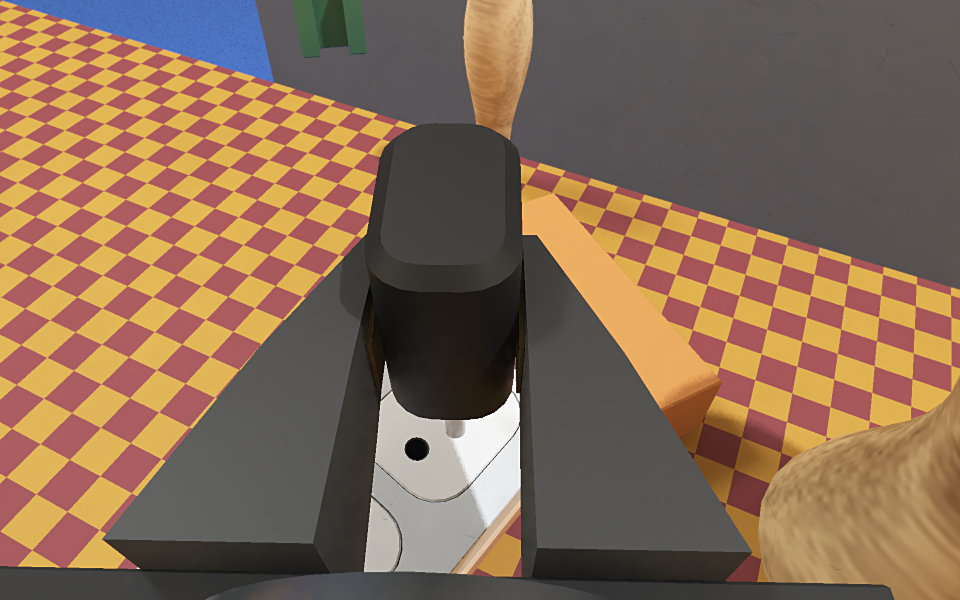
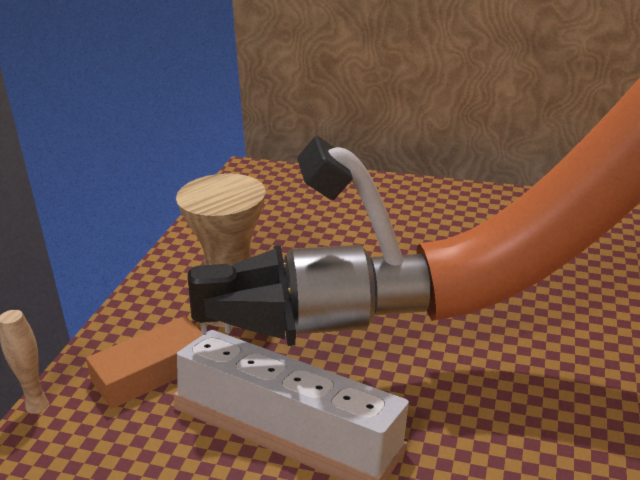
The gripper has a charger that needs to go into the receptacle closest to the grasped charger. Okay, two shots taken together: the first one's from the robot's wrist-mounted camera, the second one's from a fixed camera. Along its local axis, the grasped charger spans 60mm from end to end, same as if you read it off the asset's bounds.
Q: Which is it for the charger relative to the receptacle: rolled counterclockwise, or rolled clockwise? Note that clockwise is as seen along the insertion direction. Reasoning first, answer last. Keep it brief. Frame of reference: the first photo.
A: Across its leading end, its midline runs from (448, 391) to (466, 391)
Matched to the receptacle, that would run from (450, 386) to (464, 396)
So it's rolled about 38° counterclockwise
Answer: Counterclockwise

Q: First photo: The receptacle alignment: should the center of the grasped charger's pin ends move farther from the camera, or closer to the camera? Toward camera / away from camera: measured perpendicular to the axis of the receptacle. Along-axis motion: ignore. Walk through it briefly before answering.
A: The first photo: leading end at (457, 391), receptacle at (443, 421)
The second photo: leading end at (216, 332), receptacle at (216, 349)
Let g be the gap along the axis, d the offset away from the first photo's camera, and s the offset to the right in the first photo
s ≈ 1.2 mm
In the first photo it looks 7.0 mm out along the axis: 0.42 g + 0.91 d - 0.01 s = 7.0
In the second photo it looks 13.1 mm out along the axis: 0.85 g + 0.09 d + 0.51 s = 13.1
Solving: g = 14.6 mm, d = 1.0 mm
Answer: Closer

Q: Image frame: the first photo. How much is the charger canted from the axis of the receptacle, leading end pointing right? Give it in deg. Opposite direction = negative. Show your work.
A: Leading end at (457, 391)
50 mm back along its center line: (448, 233)
If it were straight, that would be at (497, 250)
The difference has a component of 52.1 px left
At about 6.18 px/mm, that's 52.1 / 6.18 = 8.4 mm
Its rear end leans asin(8.4 / 50) = 10° that way, so its leading end points right
Answer: 10

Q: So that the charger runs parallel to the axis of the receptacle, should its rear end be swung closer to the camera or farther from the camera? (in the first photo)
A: Closer
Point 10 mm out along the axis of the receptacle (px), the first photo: (448, 402)
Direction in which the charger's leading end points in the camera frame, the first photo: [0.00, 0.63, 0.78]
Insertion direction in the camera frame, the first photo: [-0.16, 0.57, 0.81]
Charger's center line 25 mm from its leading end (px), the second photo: (214, 308)
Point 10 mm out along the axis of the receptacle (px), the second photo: (216, 338)
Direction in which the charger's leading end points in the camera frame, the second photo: [-0.02, 0.84, 0.54]
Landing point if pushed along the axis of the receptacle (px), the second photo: (216, 348)
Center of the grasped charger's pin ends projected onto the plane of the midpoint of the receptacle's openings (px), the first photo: (449, 419)
